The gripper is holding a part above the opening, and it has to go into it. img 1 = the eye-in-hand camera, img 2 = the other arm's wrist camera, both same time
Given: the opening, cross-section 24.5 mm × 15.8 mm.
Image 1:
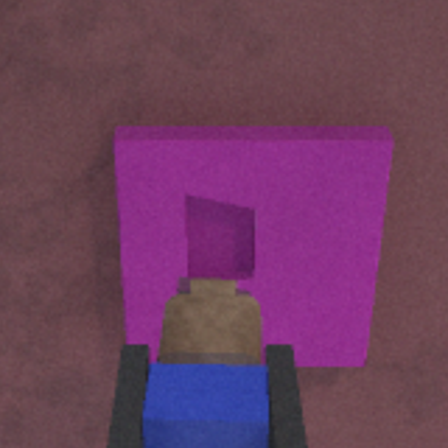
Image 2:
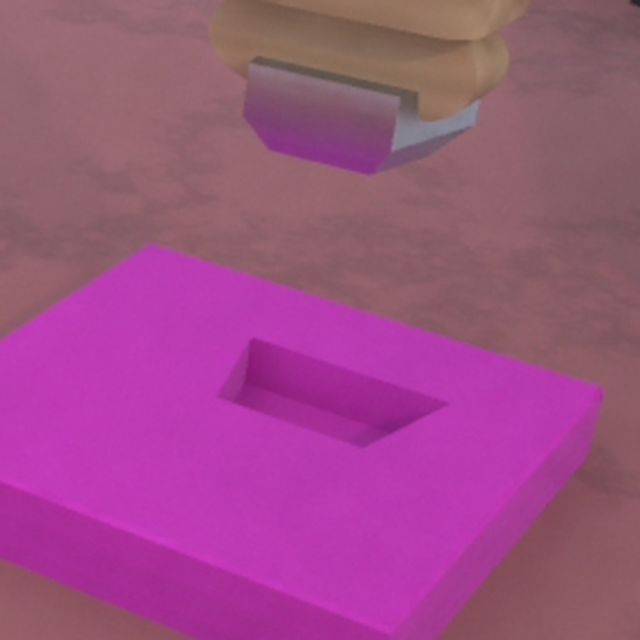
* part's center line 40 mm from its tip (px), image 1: x=207, y=438
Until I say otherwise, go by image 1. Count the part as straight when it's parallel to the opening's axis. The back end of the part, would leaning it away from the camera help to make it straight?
No
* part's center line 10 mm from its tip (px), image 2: x=354, y=54
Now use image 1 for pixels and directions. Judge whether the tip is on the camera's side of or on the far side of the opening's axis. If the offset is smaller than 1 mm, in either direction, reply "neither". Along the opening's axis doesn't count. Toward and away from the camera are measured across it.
far side
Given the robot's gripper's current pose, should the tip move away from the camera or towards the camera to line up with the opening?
towards
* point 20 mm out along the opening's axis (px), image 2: x=351, y=225
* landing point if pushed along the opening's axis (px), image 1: x=214, y=257
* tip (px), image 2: x=339, y=150
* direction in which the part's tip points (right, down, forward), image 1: [0.04, -0.61, 0.79]
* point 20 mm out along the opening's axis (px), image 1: x=222, y=285
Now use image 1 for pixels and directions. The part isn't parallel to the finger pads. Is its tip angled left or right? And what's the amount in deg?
right, 2.2°
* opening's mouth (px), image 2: x=319, y=395
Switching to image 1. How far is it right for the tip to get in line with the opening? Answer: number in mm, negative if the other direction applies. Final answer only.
1.6
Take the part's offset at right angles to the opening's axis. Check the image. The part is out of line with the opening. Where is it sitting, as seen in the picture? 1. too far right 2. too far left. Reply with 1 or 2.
2
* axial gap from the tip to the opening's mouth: 26.8 mm
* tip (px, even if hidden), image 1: x=215, y=315
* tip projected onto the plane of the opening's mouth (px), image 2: x=297, y=380
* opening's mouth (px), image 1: x=221, y=244
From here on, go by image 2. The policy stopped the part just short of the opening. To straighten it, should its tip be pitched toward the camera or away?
Its tip should be pitched away from the camera.
